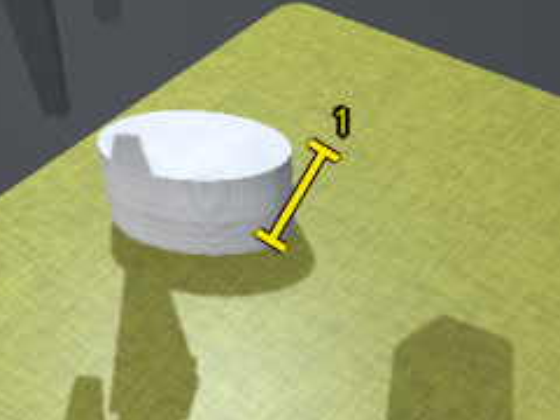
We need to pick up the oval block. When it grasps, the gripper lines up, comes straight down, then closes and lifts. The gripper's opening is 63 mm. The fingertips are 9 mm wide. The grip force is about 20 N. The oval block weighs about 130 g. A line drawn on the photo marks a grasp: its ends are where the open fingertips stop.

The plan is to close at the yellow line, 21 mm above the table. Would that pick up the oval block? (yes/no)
no
